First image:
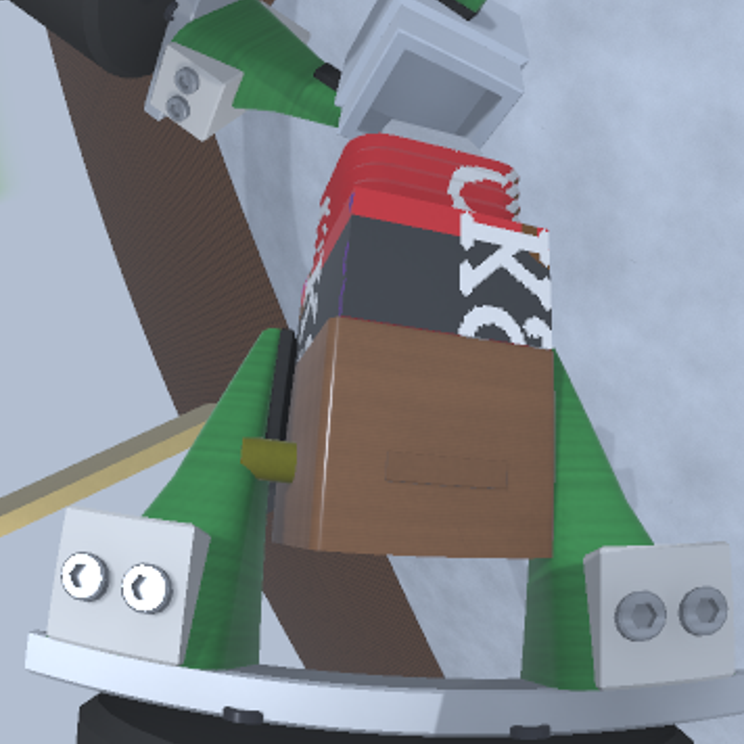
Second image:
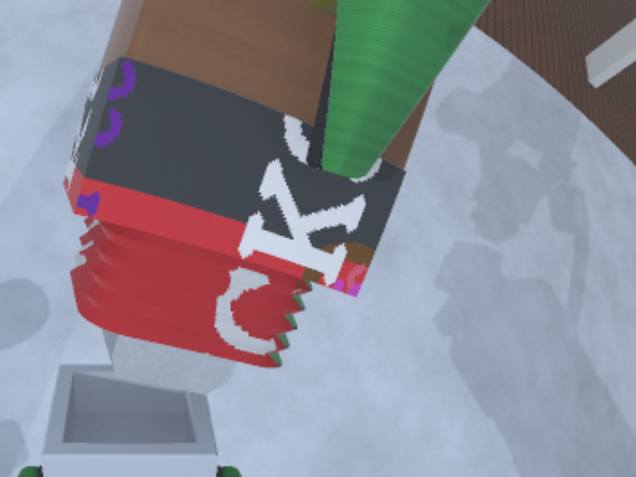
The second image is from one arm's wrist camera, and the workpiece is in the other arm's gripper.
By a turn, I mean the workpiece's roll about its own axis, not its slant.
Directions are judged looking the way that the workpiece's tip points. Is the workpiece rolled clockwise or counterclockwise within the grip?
clockwise
